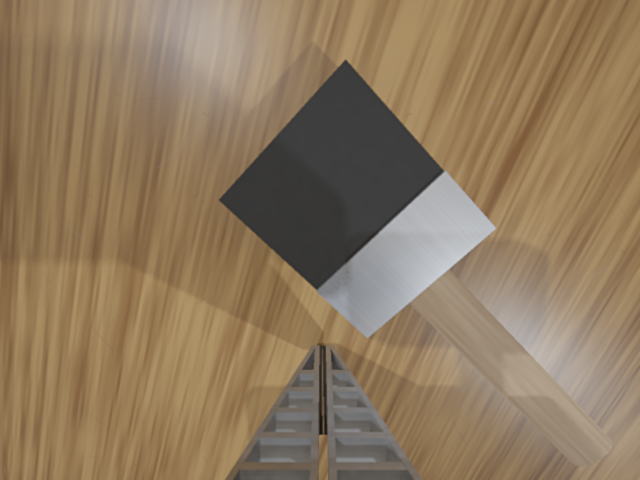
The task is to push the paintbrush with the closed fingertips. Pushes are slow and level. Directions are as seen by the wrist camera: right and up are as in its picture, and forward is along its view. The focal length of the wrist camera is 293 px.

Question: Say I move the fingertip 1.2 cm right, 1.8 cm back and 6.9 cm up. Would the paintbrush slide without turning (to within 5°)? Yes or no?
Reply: No

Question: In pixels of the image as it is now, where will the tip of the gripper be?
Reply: (358, 171)

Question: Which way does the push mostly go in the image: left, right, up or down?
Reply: up

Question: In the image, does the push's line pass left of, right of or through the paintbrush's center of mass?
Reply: Left of it
